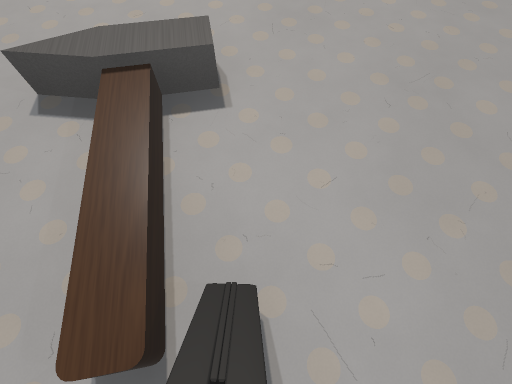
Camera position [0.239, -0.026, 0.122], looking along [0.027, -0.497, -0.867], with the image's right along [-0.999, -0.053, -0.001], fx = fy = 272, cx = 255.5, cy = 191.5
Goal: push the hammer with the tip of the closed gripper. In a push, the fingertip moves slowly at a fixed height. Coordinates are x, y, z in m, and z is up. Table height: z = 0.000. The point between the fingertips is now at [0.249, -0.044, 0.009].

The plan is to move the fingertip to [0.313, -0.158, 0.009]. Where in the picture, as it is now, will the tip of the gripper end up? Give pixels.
[145, 90]

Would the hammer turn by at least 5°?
Yes.

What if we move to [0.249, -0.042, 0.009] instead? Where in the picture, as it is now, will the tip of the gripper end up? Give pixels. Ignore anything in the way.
[231, 298]

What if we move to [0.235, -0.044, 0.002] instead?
[267, 298]

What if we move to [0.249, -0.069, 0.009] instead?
[237, 232]

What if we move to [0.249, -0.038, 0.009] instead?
[230, 311]

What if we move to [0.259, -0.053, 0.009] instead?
[210, 269]
